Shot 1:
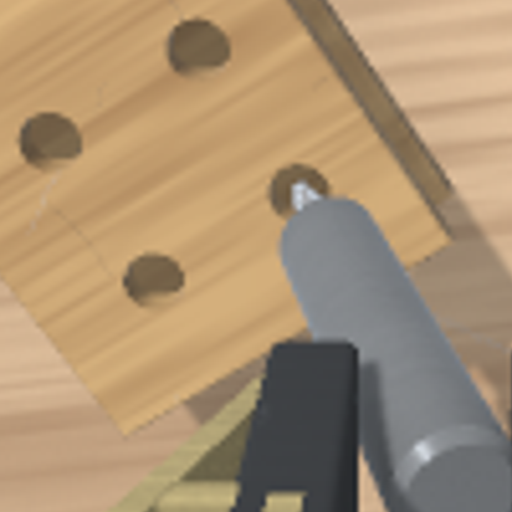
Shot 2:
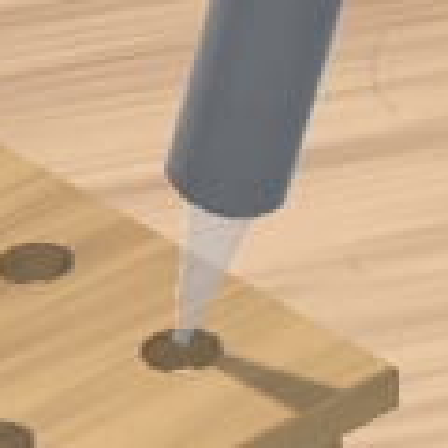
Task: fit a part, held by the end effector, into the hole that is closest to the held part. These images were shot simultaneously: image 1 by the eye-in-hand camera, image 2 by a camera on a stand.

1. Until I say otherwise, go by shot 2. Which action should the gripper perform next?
Swing the part's back end 17° left, pivoting on its tip. Move the part 1.0 mm toward the camera. Then guide it straight in.
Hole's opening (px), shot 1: [299, 193]
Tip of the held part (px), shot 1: [299, 186]
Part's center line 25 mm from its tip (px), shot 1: [346, 276]
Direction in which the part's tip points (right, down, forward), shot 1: [-0.30, -0.24, 0.92]
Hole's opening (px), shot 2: [181, 350]
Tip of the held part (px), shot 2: [181, 340]
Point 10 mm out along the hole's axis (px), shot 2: [175, 254]
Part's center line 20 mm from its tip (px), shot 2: [234, 148]
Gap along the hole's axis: 0.3 mm
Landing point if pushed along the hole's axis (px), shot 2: [181, 344]
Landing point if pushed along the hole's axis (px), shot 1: [300, 185]
